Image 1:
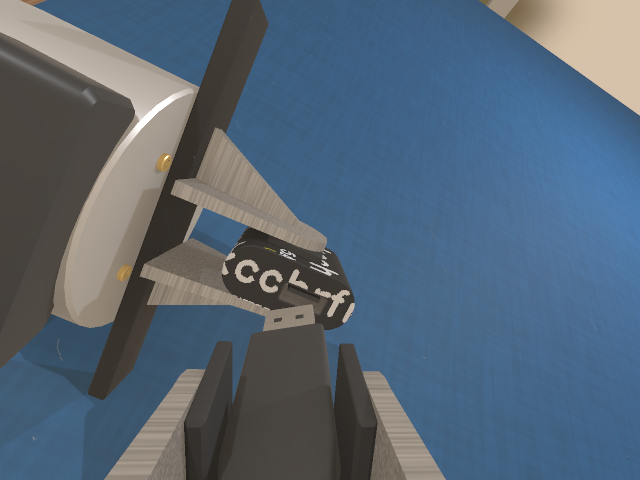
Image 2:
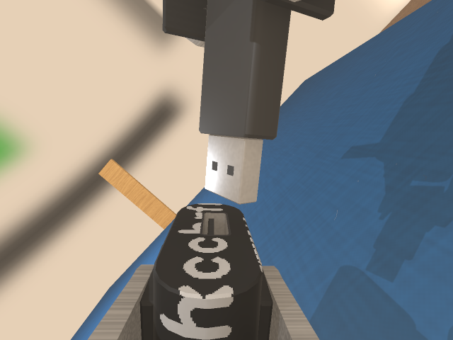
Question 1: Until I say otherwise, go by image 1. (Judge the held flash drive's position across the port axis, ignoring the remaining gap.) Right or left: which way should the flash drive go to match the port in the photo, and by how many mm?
Right, 3 mm
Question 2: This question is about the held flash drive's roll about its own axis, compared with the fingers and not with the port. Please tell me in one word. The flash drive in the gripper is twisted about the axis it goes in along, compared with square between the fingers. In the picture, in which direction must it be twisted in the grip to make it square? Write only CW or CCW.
CW
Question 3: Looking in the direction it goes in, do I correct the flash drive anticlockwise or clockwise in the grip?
clockwise
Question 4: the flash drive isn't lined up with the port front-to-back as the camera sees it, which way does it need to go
forward, toward the camera
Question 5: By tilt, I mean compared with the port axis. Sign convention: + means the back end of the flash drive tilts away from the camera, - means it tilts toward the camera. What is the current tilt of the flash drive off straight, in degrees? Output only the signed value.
+2
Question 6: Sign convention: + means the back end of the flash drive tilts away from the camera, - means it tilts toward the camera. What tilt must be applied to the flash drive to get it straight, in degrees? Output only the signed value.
-2
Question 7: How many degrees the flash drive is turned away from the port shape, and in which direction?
34° counterclockwise
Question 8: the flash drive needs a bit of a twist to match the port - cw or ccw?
cw
